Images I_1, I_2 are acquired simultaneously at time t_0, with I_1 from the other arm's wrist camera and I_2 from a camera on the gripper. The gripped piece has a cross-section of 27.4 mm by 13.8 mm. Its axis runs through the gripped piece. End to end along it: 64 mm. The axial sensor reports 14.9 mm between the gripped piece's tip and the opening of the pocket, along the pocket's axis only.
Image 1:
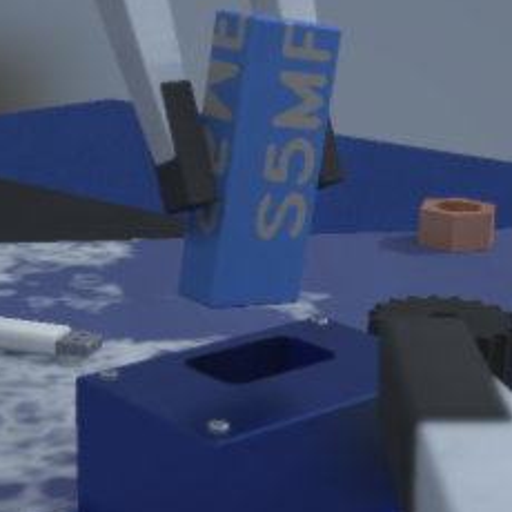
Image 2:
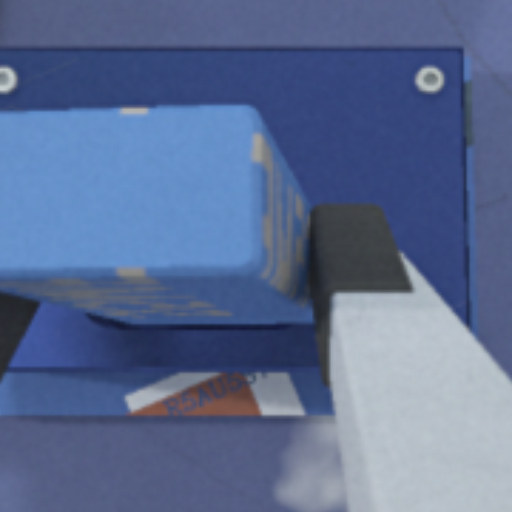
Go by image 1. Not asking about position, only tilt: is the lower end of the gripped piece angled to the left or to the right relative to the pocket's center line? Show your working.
Lower end at [238, 298]
50 mm back along its center line: [270, 83]
If it were straight, that would be at [242, 82]
The difference has a component of 28.0 px to the right
At about 4.5 px/mm, that's 28.0 / 4.5 = 6.2 mm
Its back end leans asin(6.2 / 50) = 7° that way, so its lower end points to the left
Answer: Left

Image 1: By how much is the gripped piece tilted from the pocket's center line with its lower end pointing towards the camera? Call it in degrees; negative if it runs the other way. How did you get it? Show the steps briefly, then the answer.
If it were straight, the gripped piece would be seen about 73° from end-on
It's seen about 77° from end-on
Its back end leans 77 - 73 = 4° further from the camera, so its lower end points nearer to the camera
Answer: +4

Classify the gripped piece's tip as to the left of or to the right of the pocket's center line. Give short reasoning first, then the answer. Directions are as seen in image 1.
Lower end at [238, 298], pocket at [260, 358]
Gap along the axis ≈ 14.9 mm
Pushed straight in, it lands at [237, 359]
Its miss has a component of 23.9 px to the left
Scale that way ≈ 4.24 px/mm
Offset = 23.9 / 4.24 = 5.6 mm
Answer: Left

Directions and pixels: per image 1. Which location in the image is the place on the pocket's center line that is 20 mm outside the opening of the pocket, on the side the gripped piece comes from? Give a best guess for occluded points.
[263, 277]

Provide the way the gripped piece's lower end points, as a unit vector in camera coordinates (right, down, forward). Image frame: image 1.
[-0.15, 0.96, 0.23]

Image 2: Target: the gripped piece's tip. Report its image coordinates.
[224, 273]

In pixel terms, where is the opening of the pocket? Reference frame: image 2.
[195, 258]

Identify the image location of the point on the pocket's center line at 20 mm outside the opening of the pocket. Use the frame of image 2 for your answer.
[187, 245]

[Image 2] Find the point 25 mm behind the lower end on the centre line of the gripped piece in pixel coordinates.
[188, 250]

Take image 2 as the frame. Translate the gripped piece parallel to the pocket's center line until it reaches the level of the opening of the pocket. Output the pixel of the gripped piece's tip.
[227, 280]

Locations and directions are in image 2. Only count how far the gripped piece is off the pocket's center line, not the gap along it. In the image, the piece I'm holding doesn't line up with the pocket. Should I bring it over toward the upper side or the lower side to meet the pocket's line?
upper

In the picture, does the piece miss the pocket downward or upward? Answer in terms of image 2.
It misses downward in the picture.
